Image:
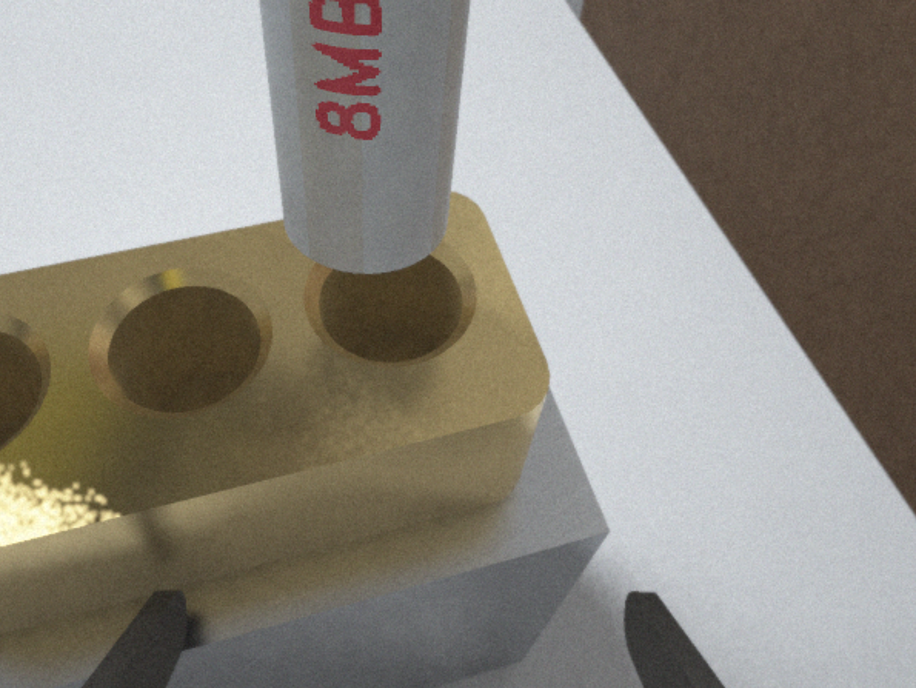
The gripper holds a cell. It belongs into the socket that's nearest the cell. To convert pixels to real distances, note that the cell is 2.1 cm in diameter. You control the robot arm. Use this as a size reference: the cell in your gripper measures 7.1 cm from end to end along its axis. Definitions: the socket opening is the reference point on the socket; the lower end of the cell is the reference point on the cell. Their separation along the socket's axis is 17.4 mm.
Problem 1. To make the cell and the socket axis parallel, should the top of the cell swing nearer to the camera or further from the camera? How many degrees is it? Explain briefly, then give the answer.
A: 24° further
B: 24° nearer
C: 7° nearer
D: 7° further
Tip at [366, 218]
20 mm back along its center line: [365, 76]
If it were straight, that would be at [357, 90]
The difference has a component of 16.1 px further from the camera
At about 6.22 px/mm, that's 16.1 / 6.22 = 2.6 mm
Its top leans asin(2.6 / 20) = 7° that way, so its tip points nearer to the camera
=> C

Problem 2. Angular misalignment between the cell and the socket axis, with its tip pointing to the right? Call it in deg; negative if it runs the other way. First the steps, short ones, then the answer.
Tip at [366, 218]
20 mm back along its center line: [365, 76]
If it were straight, that would be at [357, 90]
The difference has a component of 8.3 px to the right
At about 9.31 px/mm, that's 8.3 / 9.31 = 0.9 mm
Its top leans asin(0.9 / 20) = 3° that way, so its tip points to the left
=> -3

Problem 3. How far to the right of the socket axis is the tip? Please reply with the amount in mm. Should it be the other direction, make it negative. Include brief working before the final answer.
Tip at [366, 218], socket at [390, 293]
Gap along the axis ≈ 17.4 mm
Pushed straight in, it lands at [371, 298]
Its miss has a component of 19.3 px to the left
Scale that way ≈ 6.75 px/mm
Offset = 19.3 / 6.75 = 2.9 mm
=> -2.9
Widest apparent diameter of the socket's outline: 145 px
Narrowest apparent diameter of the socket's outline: 117 px
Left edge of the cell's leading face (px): [284, 218]
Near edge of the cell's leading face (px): [368, 276]
